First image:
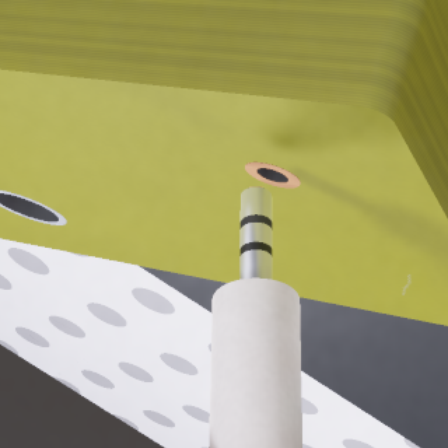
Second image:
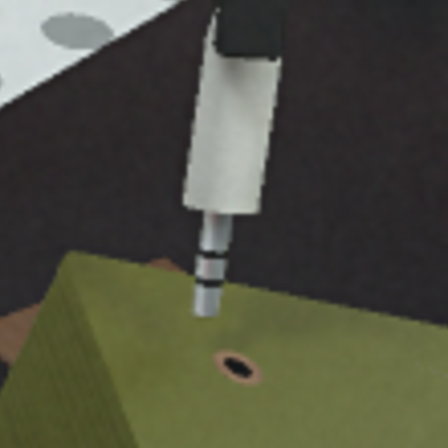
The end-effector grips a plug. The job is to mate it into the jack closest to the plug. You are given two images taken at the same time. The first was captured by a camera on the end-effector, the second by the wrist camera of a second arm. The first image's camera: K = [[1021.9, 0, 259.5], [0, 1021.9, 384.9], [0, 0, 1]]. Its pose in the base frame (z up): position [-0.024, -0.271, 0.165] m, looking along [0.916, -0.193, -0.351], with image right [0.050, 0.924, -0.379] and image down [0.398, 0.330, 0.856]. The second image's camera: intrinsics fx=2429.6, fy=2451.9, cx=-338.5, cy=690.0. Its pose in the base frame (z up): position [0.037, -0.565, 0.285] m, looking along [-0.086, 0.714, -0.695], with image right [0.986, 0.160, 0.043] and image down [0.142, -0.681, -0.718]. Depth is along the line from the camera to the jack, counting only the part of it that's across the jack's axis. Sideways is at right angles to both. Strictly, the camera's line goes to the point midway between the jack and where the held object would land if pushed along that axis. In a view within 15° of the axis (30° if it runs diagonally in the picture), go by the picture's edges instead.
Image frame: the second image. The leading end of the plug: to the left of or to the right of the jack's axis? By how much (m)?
0.007 m left
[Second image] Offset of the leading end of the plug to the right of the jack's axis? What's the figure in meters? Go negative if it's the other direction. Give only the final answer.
-0.007
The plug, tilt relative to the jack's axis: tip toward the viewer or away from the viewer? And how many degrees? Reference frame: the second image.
15 degrees toward
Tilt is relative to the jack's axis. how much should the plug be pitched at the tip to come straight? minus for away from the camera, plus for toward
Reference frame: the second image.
-15°
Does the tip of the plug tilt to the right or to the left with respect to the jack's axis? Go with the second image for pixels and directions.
Right
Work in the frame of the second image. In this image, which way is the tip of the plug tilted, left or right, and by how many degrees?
Right, 20 degrees
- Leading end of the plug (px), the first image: (256, 192)
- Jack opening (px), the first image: (272, 175)
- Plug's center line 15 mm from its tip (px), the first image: (256, 309)
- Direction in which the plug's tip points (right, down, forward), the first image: [0.00, -0.90, 0.43]
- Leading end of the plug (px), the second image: (203, 317)
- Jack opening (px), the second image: (238, 368)
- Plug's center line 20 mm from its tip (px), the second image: (227, 158)
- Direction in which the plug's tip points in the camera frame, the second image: [-0.07, 0.93, 0.37]
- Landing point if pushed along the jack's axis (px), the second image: (187, 348)
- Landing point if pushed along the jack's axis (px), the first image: (269, 152)
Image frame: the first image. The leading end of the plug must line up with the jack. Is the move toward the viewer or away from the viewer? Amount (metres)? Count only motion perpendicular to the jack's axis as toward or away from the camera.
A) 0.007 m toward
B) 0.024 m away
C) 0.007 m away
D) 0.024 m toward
C
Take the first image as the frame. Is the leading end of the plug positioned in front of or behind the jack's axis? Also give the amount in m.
0.007 m in front
